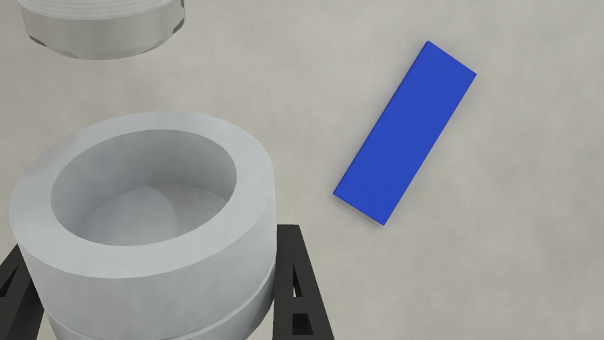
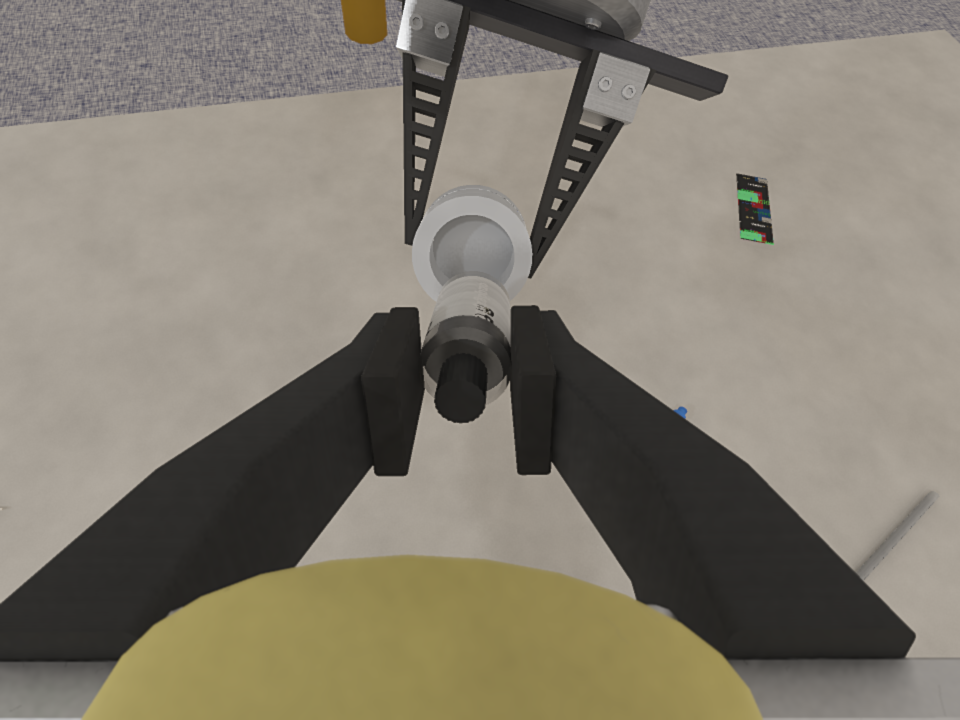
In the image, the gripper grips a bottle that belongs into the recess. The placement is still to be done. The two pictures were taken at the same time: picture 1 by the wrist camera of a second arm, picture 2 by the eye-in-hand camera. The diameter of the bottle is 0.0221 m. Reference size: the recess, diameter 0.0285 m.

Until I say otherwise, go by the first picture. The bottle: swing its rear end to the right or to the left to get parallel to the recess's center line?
Left

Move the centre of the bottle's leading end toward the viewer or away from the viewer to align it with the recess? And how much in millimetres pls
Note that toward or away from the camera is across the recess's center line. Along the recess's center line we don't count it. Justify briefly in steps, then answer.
The first picture: leading end at (109, 31), recess at (145, 181)
The second picture: leading end at (474, 303), recess at (472, 258)
Let g be the gap along the axis, d the offset away from the first picture's camera, and s the offset to the right in the first picture
s ≈ -0.7 mm
In the first picture it looks 22.1 mm out along the axis: 0.79 g + 0.61 d = 22.1
In the second picture it looks 13.5 mm out along the axis: 0.28 g + 0.95 d + 0.13 s = 13.5
Solving: g = 21.9 mm, d = 7.8 mm
Answer: 7.8 mm toward

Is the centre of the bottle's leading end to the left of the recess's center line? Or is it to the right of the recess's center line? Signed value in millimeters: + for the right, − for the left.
-0.7
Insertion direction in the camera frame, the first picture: [0.00, 0.78, 0.62]
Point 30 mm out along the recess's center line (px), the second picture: (469, 287)
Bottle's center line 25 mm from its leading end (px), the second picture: (468, 339)
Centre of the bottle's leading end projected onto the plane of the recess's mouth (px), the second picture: (475, 280)
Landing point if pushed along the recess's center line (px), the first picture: (135, 152)
